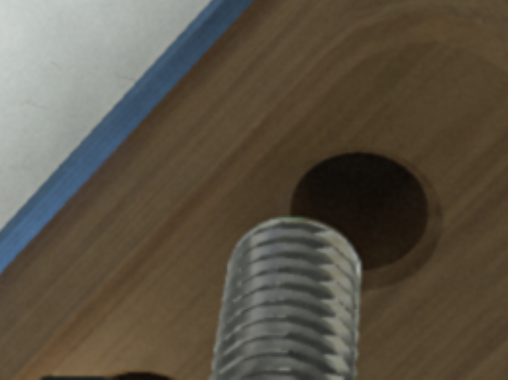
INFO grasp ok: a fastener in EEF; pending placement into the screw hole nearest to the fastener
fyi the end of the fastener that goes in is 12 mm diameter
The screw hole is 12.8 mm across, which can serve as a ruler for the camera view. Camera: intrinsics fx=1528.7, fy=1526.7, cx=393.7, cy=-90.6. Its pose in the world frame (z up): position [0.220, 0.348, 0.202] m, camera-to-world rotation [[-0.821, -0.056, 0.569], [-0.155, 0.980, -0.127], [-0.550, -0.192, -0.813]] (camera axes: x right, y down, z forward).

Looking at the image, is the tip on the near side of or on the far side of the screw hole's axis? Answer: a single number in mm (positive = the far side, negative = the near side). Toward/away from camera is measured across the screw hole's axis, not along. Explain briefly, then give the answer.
Tip at x=295, y=264, screw hole at x=358, y=220
Gap along the axis ≈ 4.7 mm
Pushed straight in, it lands at x=298, y=235
Its miss has a component of 18.8 px to the far side
Scale that way ≈ 9.25 px/mm
Offset = 18.8 / 9.25 = 2.0 mm
So: 2.0

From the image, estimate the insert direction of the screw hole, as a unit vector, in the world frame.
[0.55, -0.48, -0.68]

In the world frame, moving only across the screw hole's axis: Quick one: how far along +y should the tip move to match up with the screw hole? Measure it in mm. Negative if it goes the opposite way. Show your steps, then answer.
Move right ≈ 5.4 mm, along [-0.81, -0.09, -0.58]
Move to the far side ≈ -2.0 mm, along [0.22, 0.87, -0.44]
y: 5.4 × -0.09 + -2.0 × 0.87 = -2.2 mm
So: -2.2

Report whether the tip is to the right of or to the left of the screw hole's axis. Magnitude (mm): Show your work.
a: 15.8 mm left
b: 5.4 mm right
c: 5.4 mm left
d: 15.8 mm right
Tip at x=295, y=264, screw hole at x=358, y=220
Gap along the axis ≈ 4.7 mm
Pushed straight in, it lands at x=298, y=235
Its miss has a component of 59.2 px left
Scale that way ≈ 10.89 px/mm
Offset = 59.2 / 10.89 = 5.4 mm
So: c

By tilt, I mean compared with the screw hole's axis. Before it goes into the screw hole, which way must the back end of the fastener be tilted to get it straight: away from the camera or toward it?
The back end must be tilted 7° toward the camera.

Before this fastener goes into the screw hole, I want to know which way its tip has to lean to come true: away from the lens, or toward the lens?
Away from the lens

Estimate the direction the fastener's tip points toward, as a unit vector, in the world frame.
[0.51, -0.58, -0.63]

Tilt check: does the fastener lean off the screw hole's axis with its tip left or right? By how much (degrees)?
0 degrees

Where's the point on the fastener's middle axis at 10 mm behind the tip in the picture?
x=286, y=346

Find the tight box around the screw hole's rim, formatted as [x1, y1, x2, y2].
[289, 159, 428, 278]

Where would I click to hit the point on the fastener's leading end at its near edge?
x=298, y=215

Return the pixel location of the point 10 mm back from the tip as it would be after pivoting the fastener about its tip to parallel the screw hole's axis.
x=287, y=335
